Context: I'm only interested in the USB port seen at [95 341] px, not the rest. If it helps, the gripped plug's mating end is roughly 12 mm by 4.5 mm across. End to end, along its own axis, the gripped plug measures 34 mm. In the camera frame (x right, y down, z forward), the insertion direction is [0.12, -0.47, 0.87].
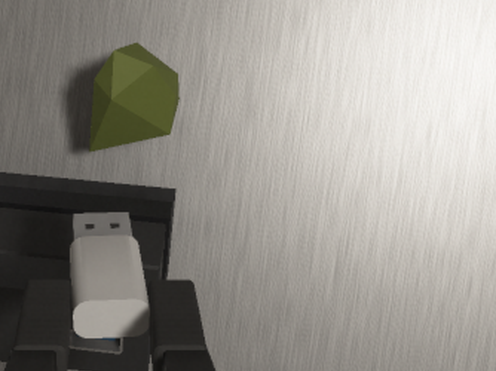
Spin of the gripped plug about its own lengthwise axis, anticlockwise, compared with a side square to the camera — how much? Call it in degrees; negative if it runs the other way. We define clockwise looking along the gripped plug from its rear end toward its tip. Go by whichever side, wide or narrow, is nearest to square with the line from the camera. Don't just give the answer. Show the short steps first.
Across its tip, its midline runs from (72, 221) to (128, 220)
Square to the camera, that would run from (73, 224) to (128, 217)
So it's rolled about 5° clockwise
Answer: -5
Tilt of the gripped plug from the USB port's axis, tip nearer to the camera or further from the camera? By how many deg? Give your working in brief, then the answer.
Tip at (100, 221)
30 mm back along its center line: (110, 306)
If it were straight, that would be at (79, 306)
The difference has a component of 5.2 px nearer to the camera
At about 4.27 px/mm, that's 5.2 / 4.27 = 1.2 mm
Its rear end leans asin(1.2 / 30) = 2° that way, so its tip points further from the camera
Answer: further, 2°
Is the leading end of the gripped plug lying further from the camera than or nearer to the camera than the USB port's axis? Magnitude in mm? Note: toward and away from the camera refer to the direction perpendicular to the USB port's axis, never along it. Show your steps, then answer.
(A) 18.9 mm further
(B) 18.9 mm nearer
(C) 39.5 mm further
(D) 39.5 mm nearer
Tip at (100, 221), USB port at (95, 341)
Gap along the axis ≈ 7.5 mm
Pushed straight in, it lands at (105, 203)
Its miss has a component of 136.4 px nearer to the camera
Scale that way ≈ 3.45 px/mm
Offset = 136.4 / 3.45 = 39.5 mm
Answer: D
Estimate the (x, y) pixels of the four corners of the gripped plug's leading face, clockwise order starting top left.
(72, 213), (128, 211), (128, 229), (73, 230)
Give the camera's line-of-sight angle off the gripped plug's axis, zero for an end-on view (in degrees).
32°
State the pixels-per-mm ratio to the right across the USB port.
4.1
